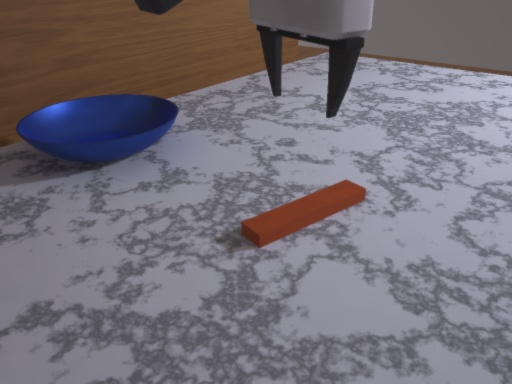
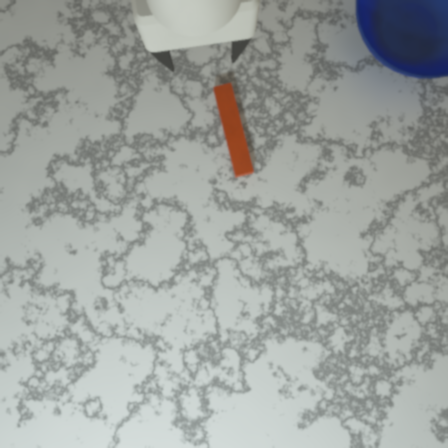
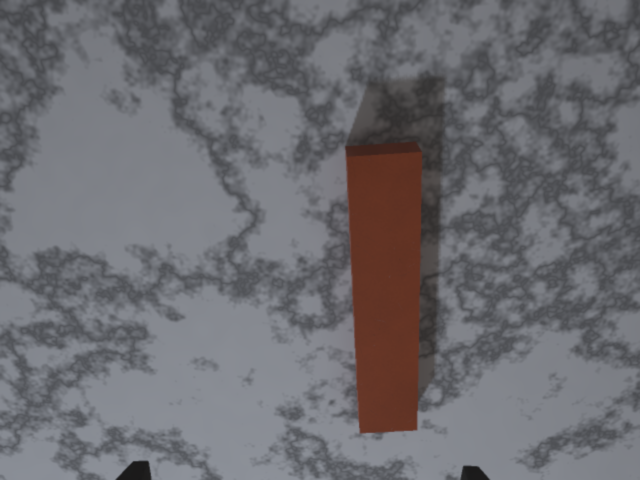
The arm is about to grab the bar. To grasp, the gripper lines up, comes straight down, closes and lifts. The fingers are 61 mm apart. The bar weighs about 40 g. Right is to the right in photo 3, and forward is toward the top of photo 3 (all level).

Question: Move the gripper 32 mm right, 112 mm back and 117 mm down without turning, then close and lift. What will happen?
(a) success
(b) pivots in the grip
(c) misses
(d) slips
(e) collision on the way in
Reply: c

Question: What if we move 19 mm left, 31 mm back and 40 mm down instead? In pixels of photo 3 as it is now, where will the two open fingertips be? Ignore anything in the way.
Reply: (135, 433) and (348, 437)

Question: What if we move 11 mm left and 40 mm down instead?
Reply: (148, 345) and (381, 349)

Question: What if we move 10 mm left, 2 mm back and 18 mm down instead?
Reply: (130, 409) and (398, 414)
